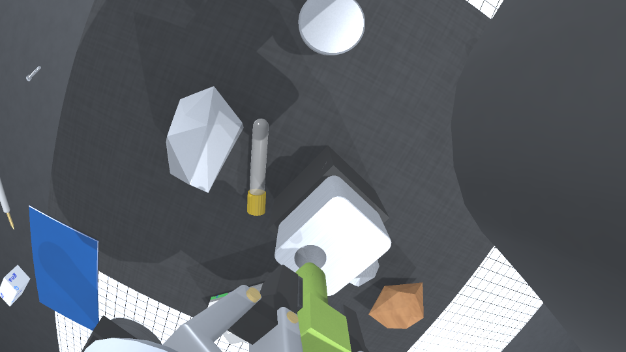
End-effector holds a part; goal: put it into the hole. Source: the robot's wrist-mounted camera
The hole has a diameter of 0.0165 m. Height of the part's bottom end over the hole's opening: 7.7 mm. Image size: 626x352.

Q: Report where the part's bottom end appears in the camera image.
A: [309, 267]
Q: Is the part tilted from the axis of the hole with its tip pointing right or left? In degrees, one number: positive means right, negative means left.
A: 0
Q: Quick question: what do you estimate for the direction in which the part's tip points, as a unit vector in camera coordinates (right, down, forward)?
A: [-0.02, -0.33, 0.94]
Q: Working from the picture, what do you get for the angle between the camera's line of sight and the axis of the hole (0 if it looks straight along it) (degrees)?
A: 34 degrees
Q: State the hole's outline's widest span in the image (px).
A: 32 px
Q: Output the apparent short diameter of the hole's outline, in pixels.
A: 26 px
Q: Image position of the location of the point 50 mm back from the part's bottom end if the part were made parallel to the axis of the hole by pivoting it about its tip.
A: [311, 343]
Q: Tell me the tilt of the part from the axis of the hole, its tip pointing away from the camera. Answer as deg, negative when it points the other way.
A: 0
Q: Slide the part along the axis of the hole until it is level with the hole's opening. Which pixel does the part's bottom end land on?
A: [309, 258]
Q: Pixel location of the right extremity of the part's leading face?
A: [315, 267]
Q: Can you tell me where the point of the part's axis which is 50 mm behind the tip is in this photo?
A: [311, 343]
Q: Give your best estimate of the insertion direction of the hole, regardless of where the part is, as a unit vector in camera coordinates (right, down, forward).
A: [-0.03, -0.33, 0.94]
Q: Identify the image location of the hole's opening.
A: [310, 258]
